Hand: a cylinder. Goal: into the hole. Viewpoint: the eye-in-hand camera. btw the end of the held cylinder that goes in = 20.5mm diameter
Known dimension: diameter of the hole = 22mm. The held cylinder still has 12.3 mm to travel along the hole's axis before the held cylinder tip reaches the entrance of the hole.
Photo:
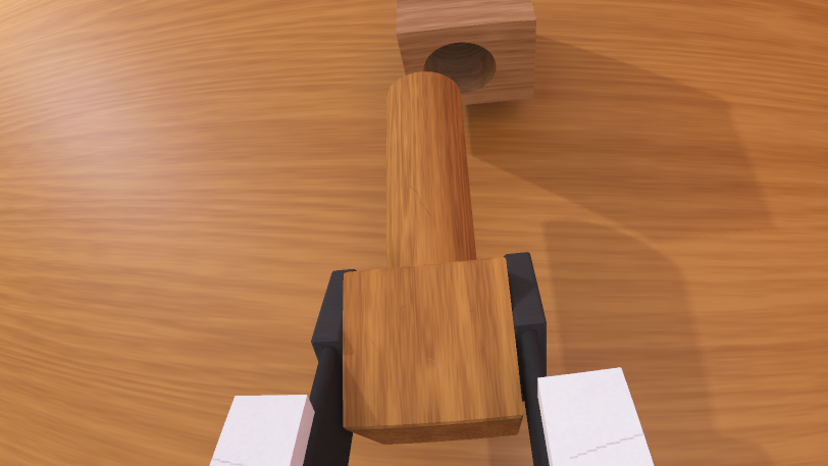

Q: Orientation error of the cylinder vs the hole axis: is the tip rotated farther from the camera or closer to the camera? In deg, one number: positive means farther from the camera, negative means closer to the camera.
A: 0.0

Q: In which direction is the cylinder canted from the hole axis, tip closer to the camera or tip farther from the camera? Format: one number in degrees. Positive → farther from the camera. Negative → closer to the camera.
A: 0.0

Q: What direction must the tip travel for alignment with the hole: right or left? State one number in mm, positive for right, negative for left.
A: 11

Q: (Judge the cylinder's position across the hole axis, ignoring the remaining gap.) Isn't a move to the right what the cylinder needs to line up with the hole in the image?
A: Yes

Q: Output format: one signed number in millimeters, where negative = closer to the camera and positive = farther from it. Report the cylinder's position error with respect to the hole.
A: -4

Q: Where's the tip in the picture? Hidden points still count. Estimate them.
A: (423, 92)

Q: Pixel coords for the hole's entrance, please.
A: (459, 69)

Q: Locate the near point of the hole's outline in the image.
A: (459, 42)

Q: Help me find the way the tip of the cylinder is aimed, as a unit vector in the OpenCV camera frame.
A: [-0.07, -0.88, 0.46]

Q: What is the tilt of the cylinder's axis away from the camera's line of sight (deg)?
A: 46.7 degrees

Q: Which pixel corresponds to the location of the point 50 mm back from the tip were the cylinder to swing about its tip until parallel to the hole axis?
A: (431, 252)

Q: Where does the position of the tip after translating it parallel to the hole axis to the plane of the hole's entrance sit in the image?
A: (422, 62)
